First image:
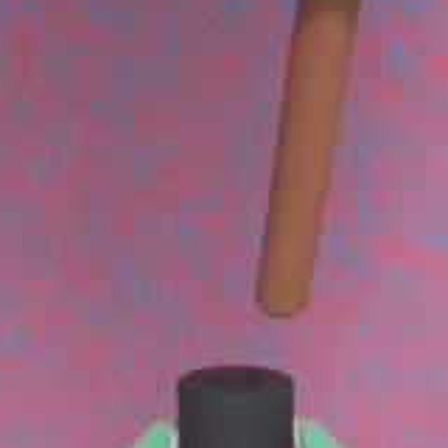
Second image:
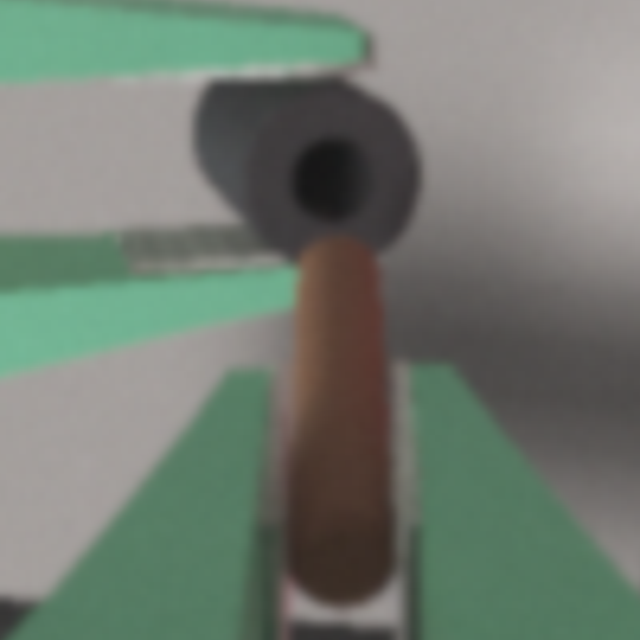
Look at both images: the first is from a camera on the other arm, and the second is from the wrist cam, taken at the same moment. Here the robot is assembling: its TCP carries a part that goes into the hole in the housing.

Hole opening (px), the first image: (235, 379)
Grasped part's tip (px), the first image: (279, 310)
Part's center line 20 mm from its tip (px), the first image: (304, 153)
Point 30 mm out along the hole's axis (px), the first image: (234, 144)
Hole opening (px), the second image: (332, 180)
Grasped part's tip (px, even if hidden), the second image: (338, 272)
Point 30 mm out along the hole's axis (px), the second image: (421, 250)
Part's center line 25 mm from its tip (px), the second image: (339, 391)
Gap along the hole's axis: 10 mm
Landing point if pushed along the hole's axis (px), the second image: (313, 249)
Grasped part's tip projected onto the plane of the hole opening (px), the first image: (278, 383)
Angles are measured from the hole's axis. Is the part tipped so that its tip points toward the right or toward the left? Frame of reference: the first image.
Its tip points toward the left.
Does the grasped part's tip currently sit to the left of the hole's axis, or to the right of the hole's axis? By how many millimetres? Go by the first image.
Right, 6 mm
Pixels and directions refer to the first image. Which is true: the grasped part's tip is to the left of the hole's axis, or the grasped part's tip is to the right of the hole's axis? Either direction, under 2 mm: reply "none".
Right
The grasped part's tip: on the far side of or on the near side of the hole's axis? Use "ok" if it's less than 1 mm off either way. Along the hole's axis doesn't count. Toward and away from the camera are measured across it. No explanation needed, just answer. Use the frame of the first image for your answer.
Near side
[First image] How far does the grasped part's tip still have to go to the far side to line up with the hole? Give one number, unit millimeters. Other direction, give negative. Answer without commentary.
2
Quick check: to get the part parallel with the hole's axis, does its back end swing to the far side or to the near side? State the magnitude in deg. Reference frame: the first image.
Far side, 12°
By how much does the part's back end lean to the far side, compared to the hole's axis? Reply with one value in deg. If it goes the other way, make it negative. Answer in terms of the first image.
-12
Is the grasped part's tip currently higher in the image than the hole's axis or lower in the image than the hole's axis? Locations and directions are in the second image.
Lower
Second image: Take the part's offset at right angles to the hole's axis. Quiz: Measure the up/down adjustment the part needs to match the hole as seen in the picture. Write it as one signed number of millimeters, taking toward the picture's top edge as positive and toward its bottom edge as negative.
+6 mm
